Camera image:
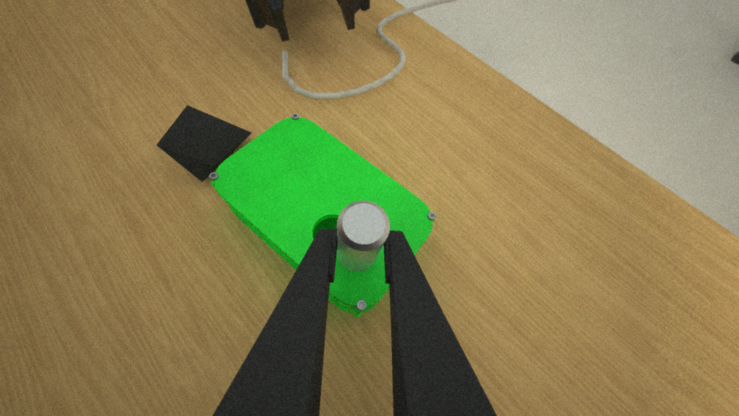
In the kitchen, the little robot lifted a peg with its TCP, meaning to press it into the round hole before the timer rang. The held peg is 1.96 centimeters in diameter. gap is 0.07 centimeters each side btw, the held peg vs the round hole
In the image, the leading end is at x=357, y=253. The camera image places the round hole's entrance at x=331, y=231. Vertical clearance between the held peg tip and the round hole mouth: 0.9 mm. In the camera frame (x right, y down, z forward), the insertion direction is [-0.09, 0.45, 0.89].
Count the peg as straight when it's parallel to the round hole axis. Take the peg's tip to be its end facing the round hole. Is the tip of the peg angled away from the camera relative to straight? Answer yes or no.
yes
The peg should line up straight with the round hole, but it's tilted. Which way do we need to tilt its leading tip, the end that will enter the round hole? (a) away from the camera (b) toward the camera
b
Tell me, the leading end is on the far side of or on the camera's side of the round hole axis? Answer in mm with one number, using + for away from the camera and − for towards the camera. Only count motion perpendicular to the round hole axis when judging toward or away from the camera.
-12.1
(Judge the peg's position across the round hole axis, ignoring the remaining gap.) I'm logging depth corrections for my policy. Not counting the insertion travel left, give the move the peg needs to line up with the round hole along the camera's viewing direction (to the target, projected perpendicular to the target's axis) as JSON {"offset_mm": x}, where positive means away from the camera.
{"offset_mm": 12.1}
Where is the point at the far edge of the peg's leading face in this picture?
x=357, y=238
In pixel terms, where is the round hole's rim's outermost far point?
x=332, y=214
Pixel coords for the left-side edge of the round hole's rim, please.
x=312, y=231
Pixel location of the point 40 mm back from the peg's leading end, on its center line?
x=362, y=230
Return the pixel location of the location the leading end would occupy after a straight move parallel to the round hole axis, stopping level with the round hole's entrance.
x=357, y=253
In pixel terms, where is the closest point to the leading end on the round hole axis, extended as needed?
x=331, y=231
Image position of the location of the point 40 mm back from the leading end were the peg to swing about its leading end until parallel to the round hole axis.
x=362, y=222
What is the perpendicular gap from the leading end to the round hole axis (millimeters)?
18.3 mm
